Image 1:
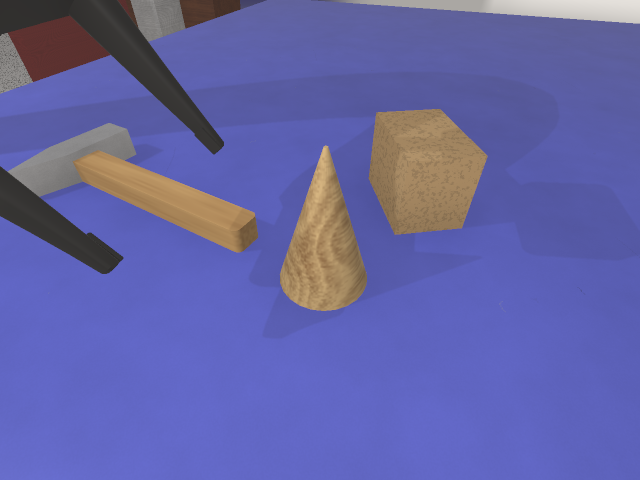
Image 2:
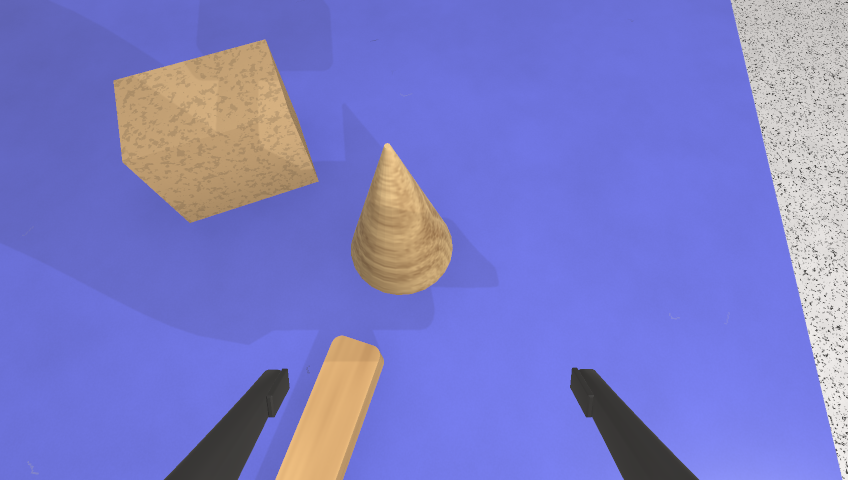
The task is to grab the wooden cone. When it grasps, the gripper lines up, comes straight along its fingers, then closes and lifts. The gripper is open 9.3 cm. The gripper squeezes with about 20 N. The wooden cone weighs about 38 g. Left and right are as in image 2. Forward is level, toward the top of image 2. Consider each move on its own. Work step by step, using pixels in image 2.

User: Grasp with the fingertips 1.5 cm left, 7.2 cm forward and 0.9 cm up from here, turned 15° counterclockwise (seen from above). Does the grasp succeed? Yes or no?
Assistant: Open fingertips: (267, 205) and (505, 150)
Their height above the table: 6.5 cm
Way in: clear.
The fingers overlap it by 1.0 cm from their tips.
Width at the pads: 1.3 cm
Once gripped, the pads press on it about 20° from head-on.
Weight: about 38 g
Center of mass: (399, 227)
The pads can hold that.
Answer: Yes

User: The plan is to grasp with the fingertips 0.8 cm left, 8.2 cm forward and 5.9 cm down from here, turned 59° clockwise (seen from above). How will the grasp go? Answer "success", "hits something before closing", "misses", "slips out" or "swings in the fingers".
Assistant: Open fingertips: (373, 169) and (461, 304)
Their height above the table: -0.3 cm
Way in: a finger hits the box at (281, 133).
Answer: hits something before closing

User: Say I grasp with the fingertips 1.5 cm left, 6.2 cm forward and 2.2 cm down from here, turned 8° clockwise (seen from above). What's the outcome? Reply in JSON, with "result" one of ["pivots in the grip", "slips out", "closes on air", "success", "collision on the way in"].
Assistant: Open fingertips: (290, 224) and (500, 251)
Their height above the table: 3.4 cm
Way in: clear.
The fingers overlap it by 0.8 cm from their tips.
They meet a corner or a slope.
That's too steep for friction to hold.
Answer: {"result": "slips out"}
